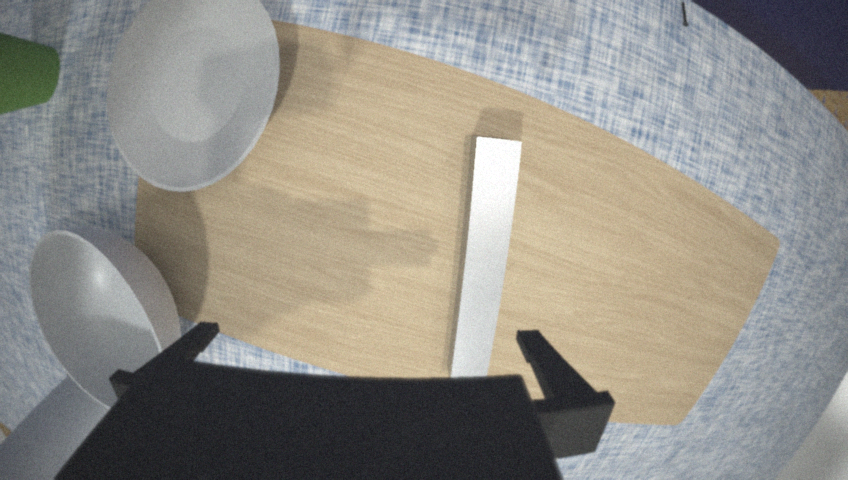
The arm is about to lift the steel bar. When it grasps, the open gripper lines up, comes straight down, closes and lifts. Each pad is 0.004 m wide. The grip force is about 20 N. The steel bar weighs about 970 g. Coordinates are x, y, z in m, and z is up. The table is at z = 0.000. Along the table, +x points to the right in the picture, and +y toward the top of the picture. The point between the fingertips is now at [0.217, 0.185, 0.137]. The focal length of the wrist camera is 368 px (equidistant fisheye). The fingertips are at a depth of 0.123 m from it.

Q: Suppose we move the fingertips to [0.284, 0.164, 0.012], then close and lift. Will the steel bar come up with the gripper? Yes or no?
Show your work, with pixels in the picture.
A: Open fingertips: [404, 261] and [558, 261]
Their height above the table: 0.012 m
Way in: clear.
The fingers overlap it by 0.013 m from their tips.
Width at the pads: 0.027 m
Once gripped, the pads press on it head-on.
Weight: about 970 g
Center of mass: [480, 271], 0.007 m horizontally from the middle of where it's gripped
The pads can hold that.
Answer: Yes
